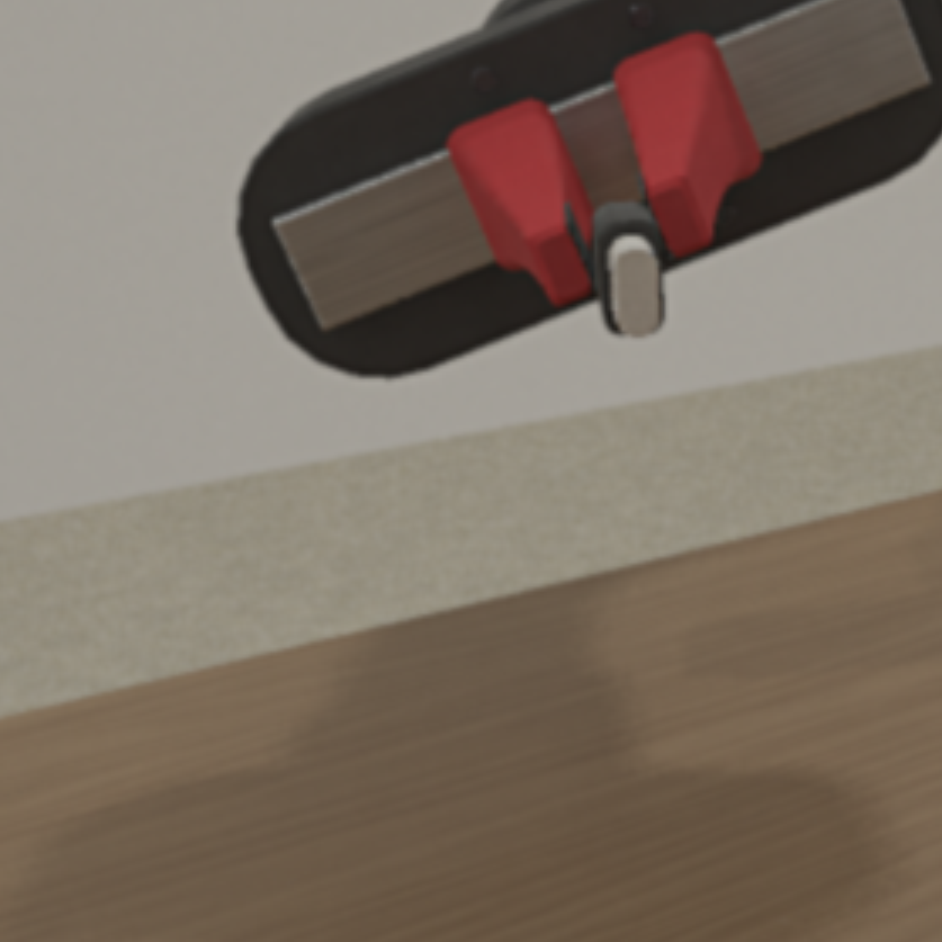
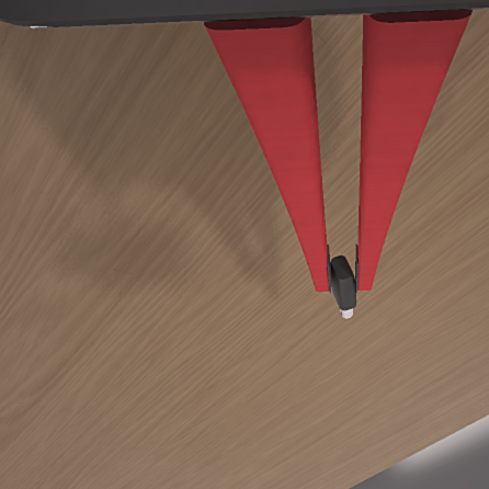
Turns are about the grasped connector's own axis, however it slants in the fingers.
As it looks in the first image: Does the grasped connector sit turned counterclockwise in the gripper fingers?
No
